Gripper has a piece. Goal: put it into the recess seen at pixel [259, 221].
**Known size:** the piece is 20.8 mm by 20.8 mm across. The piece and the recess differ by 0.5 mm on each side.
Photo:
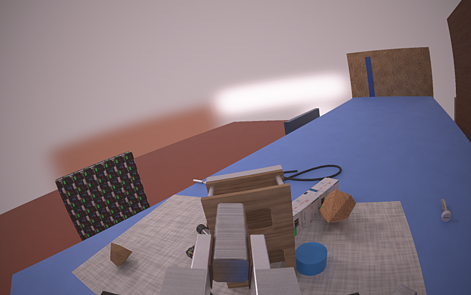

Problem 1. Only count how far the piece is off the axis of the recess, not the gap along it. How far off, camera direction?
15.7 mm too close to the camera.
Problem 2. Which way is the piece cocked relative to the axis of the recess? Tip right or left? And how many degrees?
Left, 1°
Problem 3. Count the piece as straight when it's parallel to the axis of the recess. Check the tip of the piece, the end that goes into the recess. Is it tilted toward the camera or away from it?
Toward the camera
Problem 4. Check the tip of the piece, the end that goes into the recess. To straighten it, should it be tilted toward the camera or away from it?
Away from it
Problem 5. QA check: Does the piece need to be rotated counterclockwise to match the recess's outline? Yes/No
Yes
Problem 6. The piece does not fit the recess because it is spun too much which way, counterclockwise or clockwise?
clockwise
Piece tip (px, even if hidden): [230, 214]
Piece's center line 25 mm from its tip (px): [230, 234]
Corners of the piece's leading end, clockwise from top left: [217, 203], [244, 203], [243, 224], [218, 224]
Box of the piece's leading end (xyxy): [217, 203, 244, 224]
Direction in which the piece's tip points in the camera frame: [-0.01, -0.29, 0.96]
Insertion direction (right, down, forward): [0.01, -0.26, 0.96]
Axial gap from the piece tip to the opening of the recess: 10.8 mm
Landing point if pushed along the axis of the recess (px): [231, 207]
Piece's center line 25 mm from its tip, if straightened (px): [229, 233]
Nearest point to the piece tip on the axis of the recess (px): [260, 228]
